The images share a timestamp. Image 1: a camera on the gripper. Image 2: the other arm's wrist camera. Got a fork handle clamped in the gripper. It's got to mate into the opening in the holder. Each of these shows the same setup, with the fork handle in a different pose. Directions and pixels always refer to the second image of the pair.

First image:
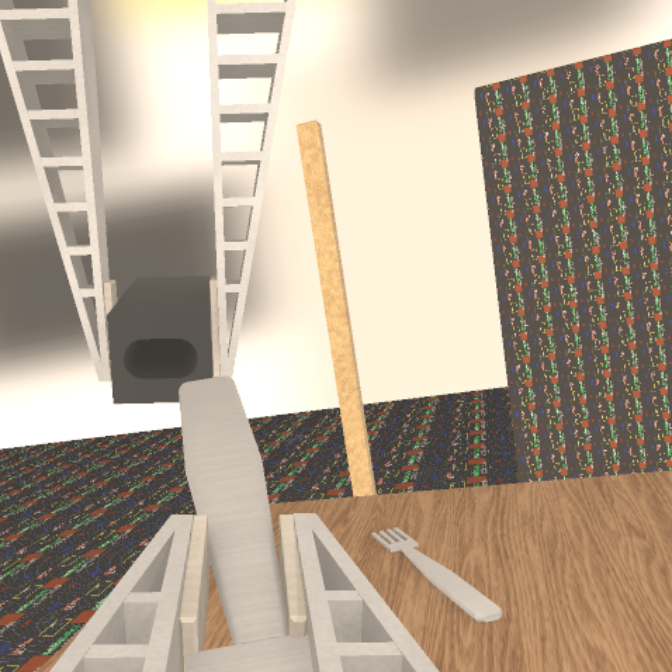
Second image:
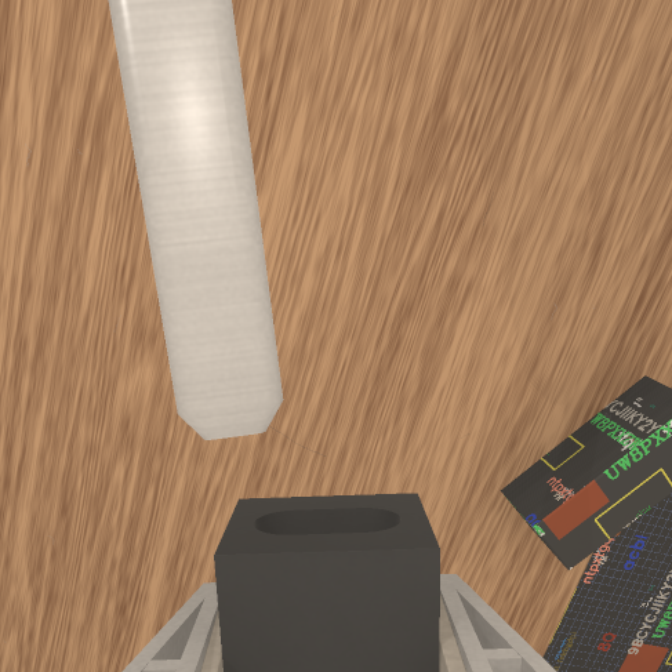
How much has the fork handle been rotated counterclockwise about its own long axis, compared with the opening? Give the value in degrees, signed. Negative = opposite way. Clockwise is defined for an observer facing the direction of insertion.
6.9

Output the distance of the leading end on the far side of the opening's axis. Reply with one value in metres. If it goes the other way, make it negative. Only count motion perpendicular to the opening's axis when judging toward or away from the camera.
0.005

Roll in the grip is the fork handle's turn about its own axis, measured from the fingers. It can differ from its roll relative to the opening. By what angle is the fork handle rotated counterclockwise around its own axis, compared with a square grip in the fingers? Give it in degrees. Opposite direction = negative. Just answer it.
6.9

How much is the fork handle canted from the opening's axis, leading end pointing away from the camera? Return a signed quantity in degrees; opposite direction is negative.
-0.7
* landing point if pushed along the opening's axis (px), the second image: (240, 514)
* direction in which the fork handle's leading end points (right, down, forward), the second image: [0.11, 0.96, 0.26]
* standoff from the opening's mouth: 0.012 m

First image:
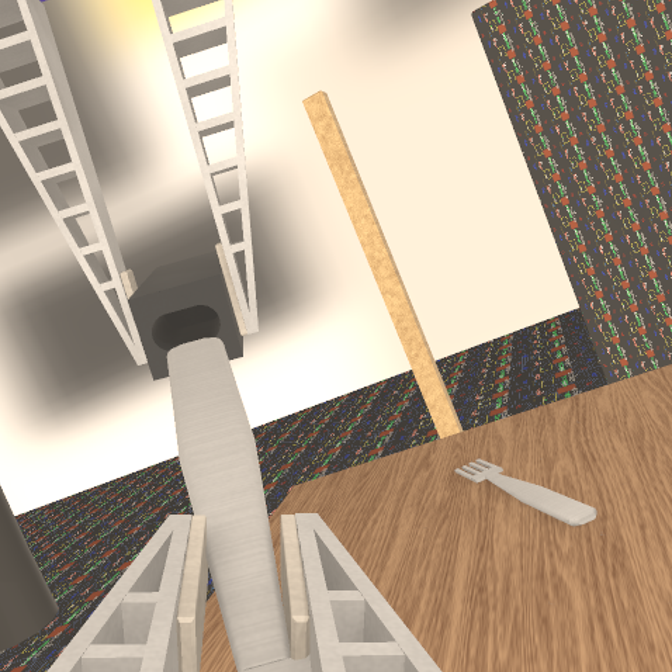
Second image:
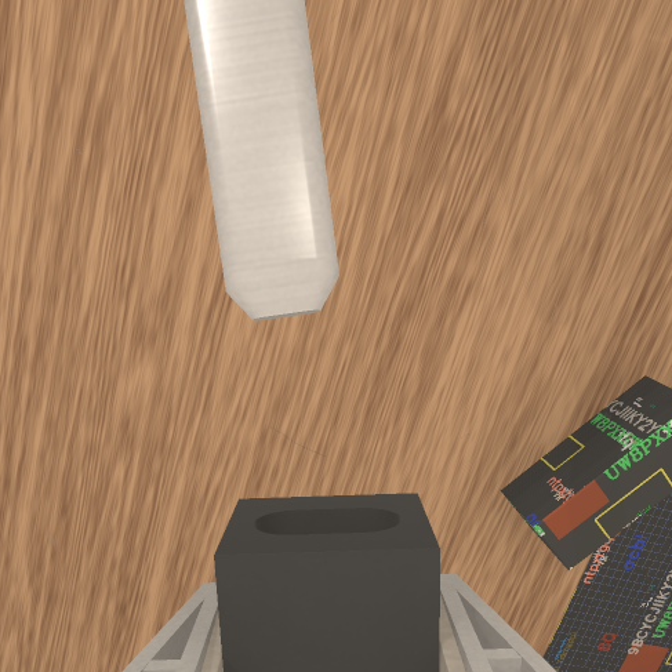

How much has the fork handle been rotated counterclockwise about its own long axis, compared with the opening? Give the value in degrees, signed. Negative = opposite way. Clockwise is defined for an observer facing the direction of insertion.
-1.5

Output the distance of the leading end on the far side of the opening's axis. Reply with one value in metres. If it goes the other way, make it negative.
0.001

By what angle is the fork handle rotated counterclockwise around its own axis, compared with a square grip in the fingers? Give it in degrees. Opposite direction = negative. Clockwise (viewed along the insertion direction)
12.5

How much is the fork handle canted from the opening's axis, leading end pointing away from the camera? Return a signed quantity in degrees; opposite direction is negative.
-9.0
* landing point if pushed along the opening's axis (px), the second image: (296, 520)
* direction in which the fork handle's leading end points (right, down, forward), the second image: [0.13, 0.98, 0.12]
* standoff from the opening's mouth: 0.028 m

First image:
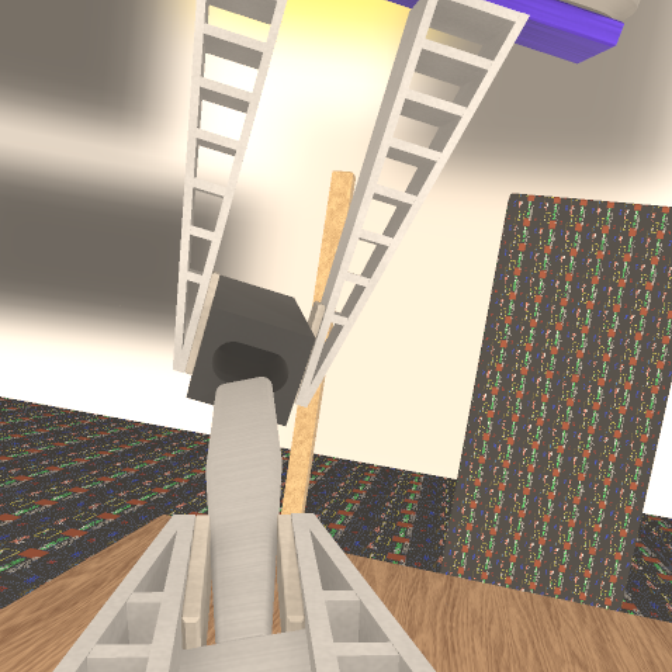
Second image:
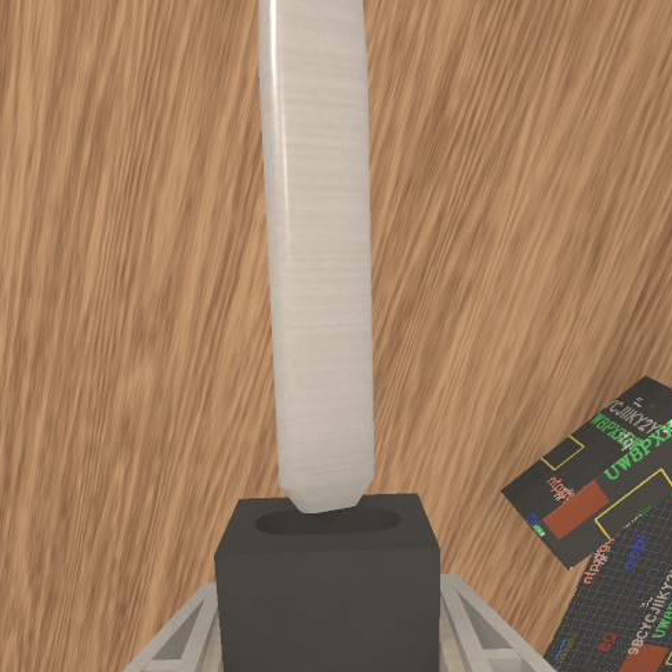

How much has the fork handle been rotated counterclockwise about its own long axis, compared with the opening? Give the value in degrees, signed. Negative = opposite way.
28.5

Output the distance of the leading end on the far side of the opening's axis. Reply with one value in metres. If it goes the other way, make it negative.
0.005

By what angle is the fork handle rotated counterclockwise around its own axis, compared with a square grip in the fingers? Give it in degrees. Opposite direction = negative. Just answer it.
10.7

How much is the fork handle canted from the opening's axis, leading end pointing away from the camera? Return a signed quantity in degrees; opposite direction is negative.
-1.2
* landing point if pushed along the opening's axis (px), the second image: (328, 509)
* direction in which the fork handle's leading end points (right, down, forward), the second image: [0.03, 0.97, 0.25]
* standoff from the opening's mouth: 0.000 m

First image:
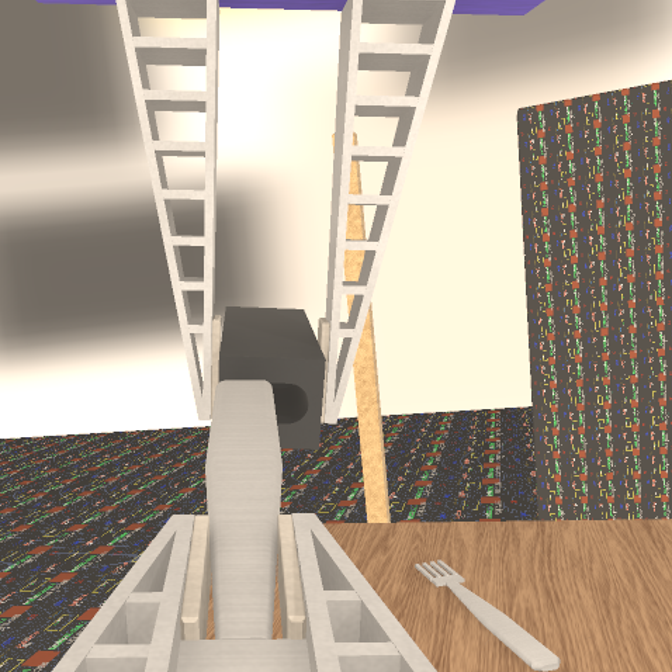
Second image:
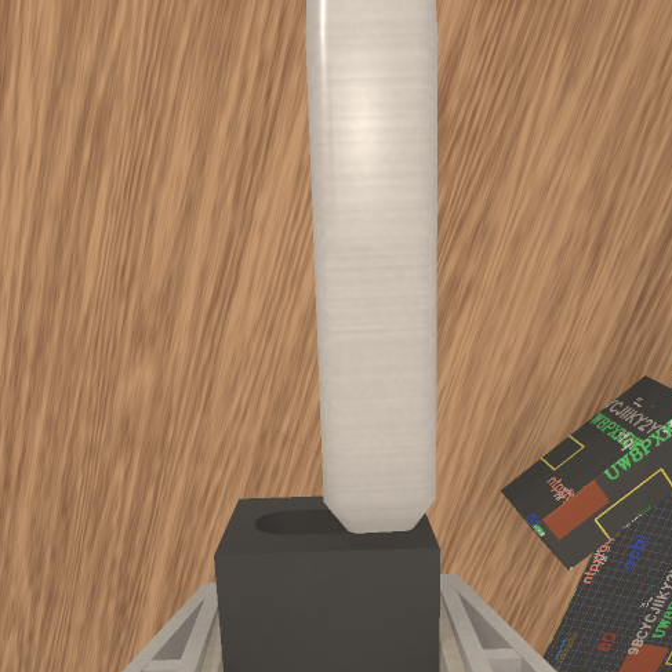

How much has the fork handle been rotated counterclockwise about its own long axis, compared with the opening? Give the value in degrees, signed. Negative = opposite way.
3.1

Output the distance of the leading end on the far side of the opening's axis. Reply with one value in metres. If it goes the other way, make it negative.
-0.004

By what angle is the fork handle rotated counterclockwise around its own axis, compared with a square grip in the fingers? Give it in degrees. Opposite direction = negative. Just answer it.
0.0

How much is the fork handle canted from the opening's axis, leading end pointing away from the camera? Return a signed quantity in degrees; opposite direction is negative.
0.0
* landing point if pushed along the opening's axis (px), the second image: (380, 529)
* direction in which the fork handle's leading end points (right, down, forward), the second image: [0.04, 0.96, 0.27]
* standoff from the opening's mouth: 0.000 m
